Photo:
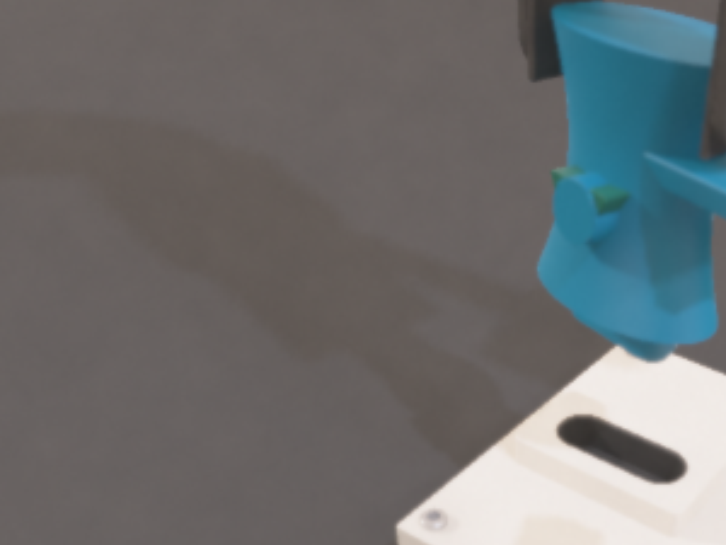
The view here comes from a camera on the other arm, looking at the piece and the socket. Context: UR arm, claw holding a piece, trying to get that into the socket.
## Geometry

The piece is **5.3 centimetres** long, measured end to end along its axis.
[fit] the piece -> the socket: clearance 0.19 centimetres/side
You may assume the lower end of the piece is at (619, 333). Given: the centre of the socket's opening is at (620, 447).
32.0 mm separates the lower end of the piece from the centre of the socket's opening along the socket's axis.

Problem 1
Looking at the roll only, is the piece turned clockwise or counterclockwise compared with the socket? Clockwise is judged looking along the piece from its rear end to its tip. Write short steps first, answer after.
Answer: Across its tip, its midline runs from (579, 307) to (662, 361)
Matched to the socket, that would run from (568, 312) to (673, 355)
So it's rolled about 16° clockwise
=> clockwise
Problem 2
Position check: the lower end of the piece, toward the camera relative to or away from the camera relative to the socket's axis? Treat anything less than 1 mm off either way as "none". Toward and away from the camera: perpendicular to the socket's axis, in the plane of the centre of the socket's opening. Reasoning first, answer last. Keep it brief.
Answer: Tip at (619, 333), socket at (620, 447)
Gap along the axis ≈ 32.0 mm
Pushed straight in, it lands at (607, 459)
Its miss has a component of 13.4 px toward the camera
Scale that way ≈ 2.87 px/mm
Offset = 13.4 / 2.87 = 4.7 mm
=> toward
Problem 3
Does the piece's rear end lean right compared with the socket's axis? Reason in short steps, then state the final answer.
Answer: Tip at (619, 333)
50 mm back along its center line: (655, 54)
If it were straight, that would be at (645, 56)
The difference has a component of 10.2 px right
At about 6.39 px/mm, that's 10.2 / 6.39 = 1.6 mm
Its rear end leans asin(1.6 / 50) = 2° that way, so its tip points left
=> yes
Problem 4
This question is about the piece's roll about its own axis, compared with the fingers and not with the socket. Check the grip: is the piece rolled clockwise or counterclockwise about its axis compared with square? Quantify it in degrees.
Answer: 1 deg clockwise
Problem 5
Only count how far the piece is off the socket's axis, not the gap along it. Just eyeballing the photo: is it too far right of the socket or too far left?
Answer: It's too far left.
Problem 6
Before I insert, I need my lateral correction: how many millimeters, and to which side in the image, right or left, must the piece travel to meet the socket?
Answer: 2.6 mm, right
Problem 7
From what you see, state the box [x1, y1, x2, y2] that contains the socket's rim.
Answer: [560, 416, 684, 481]
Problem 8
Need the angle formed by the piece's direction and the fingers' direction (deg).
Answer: 4
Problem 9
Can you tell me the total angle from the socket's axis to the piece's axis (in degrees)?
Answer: 3
